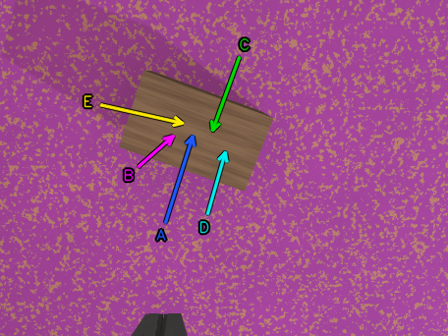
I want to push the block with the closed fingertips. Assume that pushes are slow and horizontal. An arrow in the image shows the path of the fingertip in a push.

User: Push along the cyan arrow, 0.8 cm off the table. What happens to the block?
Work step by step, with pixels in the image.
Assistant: The push goes from (207, 213) to (225, 152).
In the image, it goes mostly up.
The center of mass is at (196, 128).
The push's line passes right of the center of mass.
Pushing up, right of the center of mass, turns it counterclockwise.
Answer: It slides, and turns counterclockwise by about 25° (seen from above).
